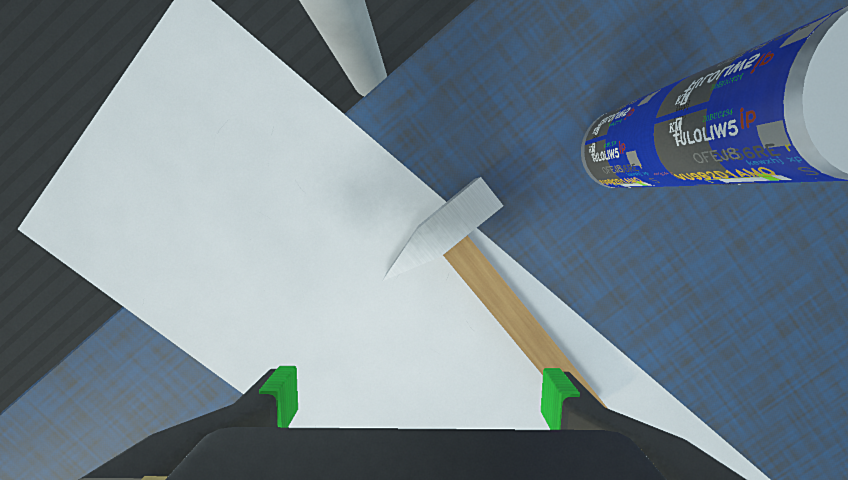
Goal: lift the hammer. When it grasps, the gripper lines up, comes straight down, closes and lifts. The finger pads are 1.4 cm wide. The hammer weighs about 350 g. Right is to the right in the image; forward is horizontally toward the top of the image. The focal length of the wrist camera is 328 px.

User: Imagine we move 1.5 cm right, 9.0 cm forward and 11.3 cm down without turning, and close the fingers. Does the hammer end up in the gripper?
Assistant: No.

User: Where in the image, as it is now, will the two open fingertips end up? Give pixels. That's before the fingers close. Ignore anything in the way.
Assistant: (377, 159) and (508, 161)

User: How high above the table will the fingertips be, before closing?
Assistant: 1.2 cm
